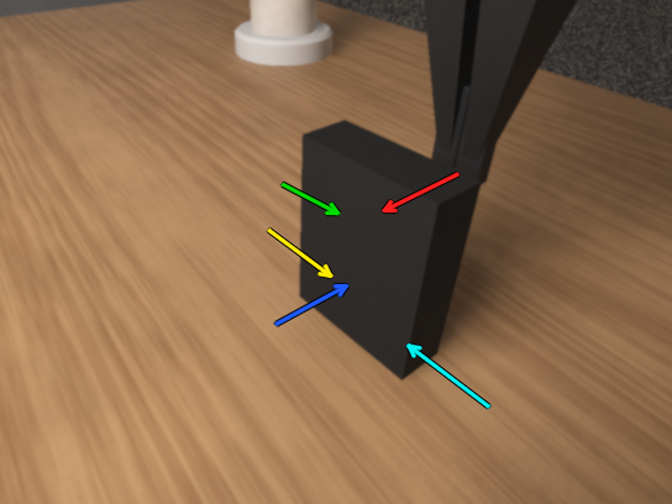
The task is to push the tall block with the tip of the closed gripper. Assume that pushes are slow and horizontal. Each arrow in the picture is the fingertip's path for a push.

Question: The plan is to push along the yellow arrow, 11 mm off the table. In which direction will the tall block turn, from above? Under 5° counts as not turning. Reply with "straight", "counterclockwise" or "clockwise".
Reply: straight
